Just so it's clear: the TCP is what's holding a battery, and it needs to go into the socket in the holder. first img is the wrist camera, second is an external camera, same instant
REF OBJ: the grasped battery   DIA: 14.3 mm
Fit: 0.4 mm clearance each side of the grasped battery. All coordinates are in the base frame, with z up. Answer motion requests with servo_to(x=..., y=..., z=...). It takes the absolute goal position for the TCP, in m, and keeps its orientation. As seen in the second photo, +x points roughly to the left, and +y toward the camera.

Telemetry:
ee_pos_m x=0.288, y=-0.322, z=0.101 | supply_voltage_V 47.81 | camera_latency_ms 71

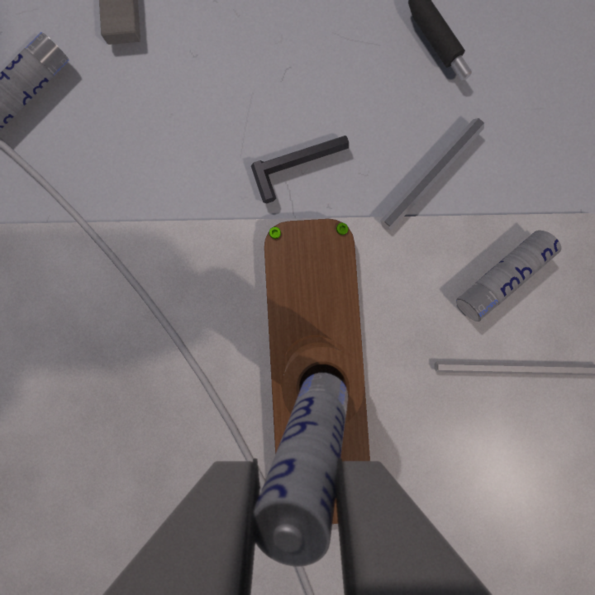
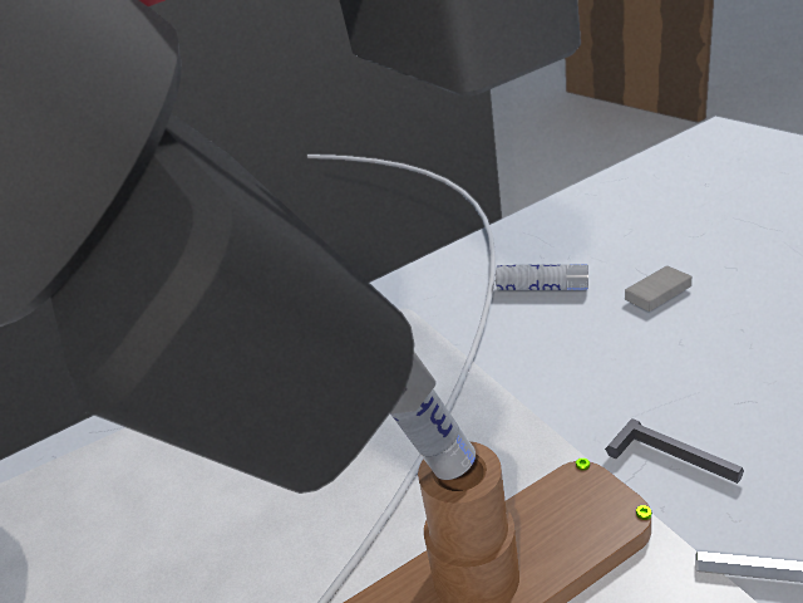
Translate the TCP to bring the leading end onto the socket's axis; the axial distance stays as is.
servo_to(x=0.287, y=-0.322, z=0.101)

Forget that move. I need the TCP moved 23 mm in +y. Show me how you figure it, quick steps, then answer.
Now at x=0.288, y=-0.322, z=0.101
Move by x=0.000, y=0.023, z=0.000
x: 0.288 + 0.000 = 0.288
y: -0.322 + 0.023 = -0.299
z: 0.101 + 0.000 = 0.101
So: servo_to(x=0.288, y=-0.299, z=0.101)
